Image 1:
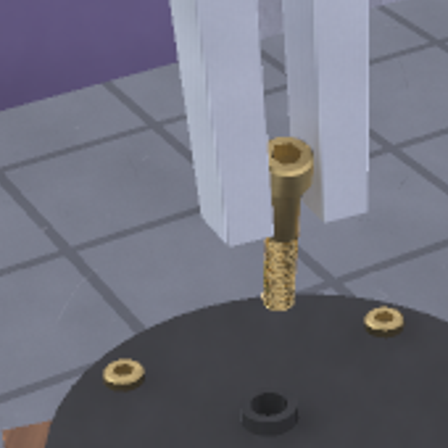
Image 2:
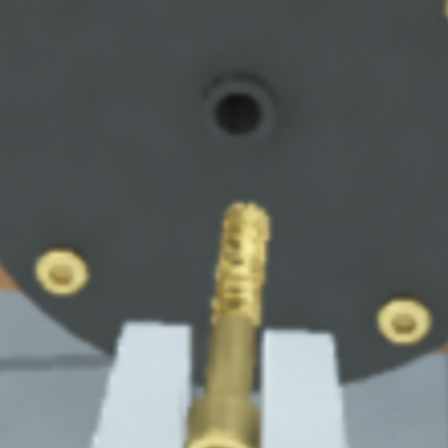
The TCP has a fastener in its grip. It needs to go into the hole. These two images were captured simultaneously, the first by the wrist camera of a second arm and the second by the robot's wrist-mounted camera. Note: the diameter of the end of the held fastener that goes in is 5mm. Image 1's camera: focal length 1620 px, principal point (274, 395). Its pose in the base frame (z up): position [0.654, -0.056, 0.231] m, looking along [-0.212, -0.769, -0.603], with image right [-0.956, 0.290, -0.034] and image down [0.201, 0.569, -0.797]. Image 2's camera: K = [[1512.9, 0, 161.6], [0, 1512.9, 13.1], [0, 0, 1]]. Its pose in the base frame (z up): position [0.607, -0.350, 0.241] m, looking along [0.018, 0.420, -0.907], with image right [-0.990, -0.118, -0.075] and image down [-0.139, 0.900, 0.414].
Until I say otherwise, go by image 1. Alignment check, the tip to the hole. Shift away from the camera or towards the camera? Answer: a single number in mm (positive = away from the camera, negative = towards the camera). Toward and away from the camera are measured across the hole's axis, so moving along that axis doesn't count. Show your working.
Image 1: tip at (278, 300), hole at (268, 404)
Image 2: tip at (246, 217), hole at (238, 114)
Let g be the gap along the axis, d the offset away from image 1's camera, and s the offset to the right in image 1
s ≈ 2.2 mm
In image 1 it looks 16.0 mm out along the axis: 0.79 g + 0.61 d = 16.0
In image 2 it looks 11.7 mm out along the axis: 0.47 g - 0.83 d + 0.31 s = 11.7
Solving: g = 21.2 mm, d = -1.3 mm
So: +1.3
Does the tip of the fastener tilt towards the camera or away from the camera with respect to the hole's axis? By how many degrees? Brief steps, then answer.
If it were straight, the fastener would be seen about 56° from end-on
It's seen about 40° from end-on
Its tail end leans 56 - 40 = 16° towards the camera, so its tip points away from the camera
So: 16° away
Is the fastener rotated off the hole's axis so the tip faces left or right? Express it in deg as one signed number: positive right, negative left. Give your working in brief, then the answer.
Tip at (278, 300)
30 mm back along its center line: (286, 161)
If it were straight, that would be at (271, 125)
The difference has a component of 12.7 px right
At about 7.07 px/mm, that's 12.7 / 7.07 = 1.8 mm
Its tail end leans asin(1.8 / 30) = 3° that way, so its tip points left
So: -3
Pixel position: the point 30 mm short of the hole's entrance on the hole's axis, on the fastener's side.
(261, 247)
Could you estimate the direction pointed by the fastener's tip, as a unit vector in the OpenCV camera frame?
[-0.03, 0.59, 0.80]
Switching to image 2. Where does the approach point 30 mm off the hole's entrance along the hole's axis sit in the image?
(230, 244)
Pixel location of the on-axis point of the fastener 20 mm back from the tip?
(230, 360)
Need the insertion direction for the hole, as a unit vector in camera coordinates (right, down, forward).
[0.07, -0.41, 0.91]
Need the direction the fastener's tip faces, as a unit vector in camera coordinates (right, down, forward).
[0.12, -0.65, 0.75]
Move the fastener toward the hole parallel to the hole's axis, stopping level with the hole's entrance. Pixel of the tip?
(250, 128)
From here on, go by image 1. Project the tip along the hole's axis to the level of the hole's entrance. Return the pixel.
(282, 408)
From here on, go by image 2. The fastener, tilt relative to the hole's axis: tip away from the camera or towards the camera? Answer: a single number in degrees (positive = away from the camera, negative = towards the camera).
-17
